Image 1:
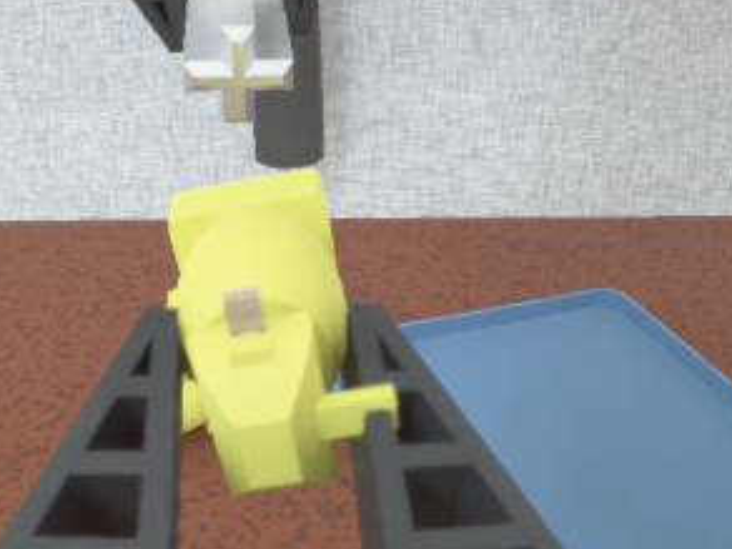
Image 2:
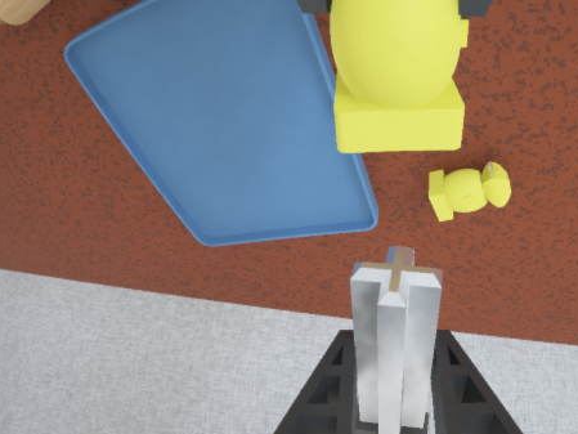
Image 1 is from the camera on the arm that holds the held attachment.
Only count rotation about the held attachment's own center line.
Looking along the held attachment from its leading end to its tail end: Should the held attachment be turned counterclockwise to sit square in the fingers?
yes
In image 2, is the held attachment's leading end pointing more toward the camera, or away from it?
away
